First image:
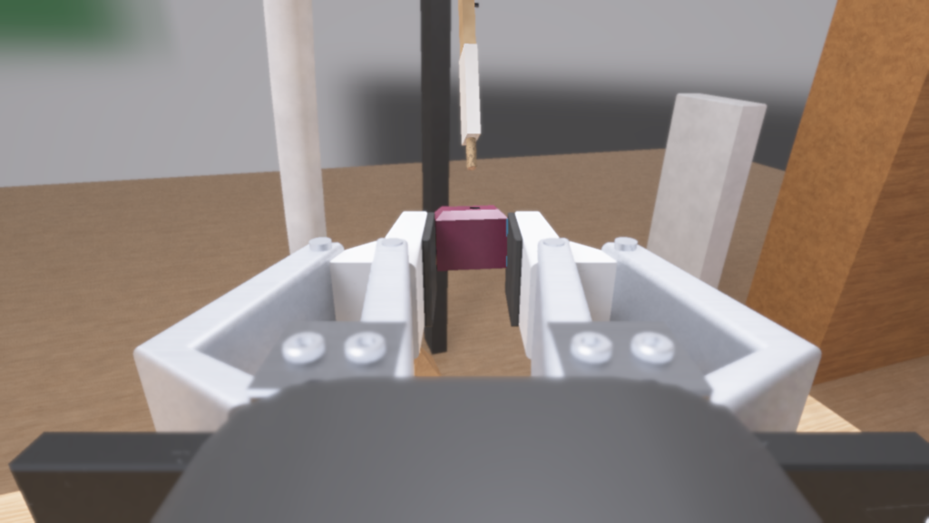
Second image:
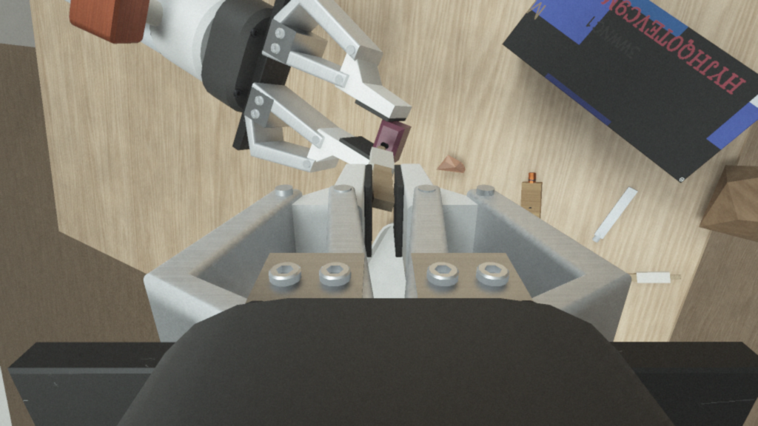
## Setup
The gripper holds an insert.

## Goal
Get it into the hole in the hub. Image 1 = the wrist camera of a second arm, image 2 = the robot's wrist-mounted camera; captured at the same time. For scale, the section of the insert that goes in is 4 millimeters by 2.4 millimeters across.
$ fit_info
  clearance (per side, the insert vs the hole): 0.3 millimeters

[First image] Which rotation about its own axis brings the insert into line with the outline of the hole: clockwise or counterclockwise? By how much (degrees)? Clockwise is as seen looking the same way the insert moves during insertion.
Can't tell exactly from this view: somewhere between 23 degrees clockwise and 7 degrees counterclockwise. I'd look again from closer, or from another side.
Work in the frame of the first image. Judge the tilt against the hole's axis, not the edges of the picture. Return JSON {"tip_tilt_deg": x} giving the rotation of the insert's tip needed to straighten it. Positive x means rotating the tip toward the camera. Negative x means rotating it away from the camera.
{"tip_tilt_deg": -19}
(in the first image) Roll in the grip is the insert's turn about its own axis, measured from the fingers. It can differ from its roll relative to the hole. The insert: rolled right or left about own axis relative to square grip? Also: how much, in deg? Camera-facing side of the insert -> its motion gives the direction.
Can't tell exactly from this view: somewhere between 35 degrees left and 5 degrees left. I'd look again from closer, or from another side.
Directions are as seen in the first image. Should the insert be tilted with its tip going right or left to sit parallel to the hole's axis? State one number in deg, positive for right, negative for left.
-1
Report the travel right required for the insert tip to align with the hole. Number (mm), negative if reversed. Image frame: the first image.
0.7
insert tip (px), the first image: [471, 168]
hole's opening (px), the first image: [474, 207]
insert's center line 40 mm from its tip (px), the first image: [467, 29]
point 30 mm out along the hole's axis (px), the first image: [473, 94]
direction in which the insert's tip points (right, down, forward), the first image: [0.03, 1.00, -0.09]
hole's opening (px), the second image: [384, 145]
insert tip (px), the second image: [381, 148]
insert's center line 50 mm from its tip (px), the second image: [382, 184]
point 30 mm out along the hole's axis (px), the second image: [364, 154]
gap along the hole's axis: 10.7 mm
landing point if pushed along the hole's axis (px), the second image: [387, 145]
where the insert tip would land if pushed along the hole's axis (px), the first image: [472, 207]
